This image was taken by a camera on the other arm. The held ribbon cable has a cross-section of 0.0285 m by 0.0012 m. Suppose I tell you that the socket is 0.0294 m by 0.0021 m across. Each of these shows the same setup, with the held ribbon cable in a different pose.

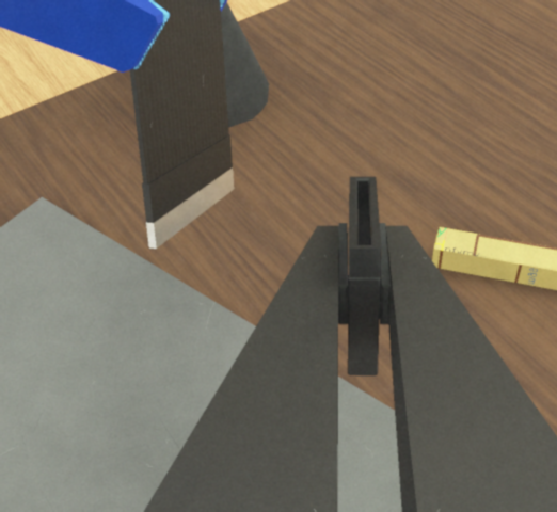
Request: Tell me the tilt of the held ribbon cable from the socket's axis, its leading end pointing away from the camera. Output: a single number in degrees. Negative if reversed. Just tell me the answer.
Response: -2

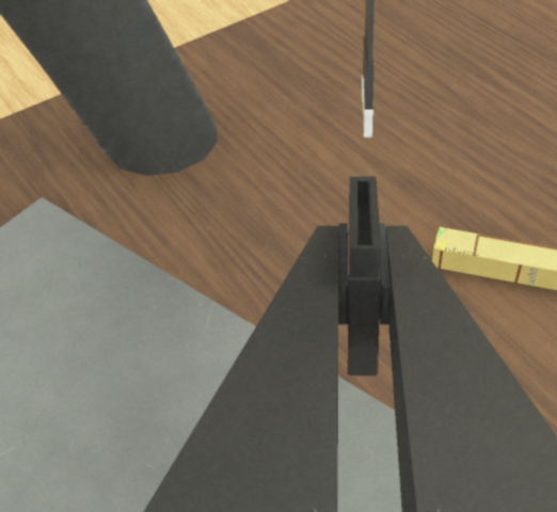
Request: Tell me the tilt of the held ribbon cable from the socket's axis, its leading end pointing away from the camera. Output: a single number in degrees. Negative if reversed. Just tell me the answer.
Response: -1
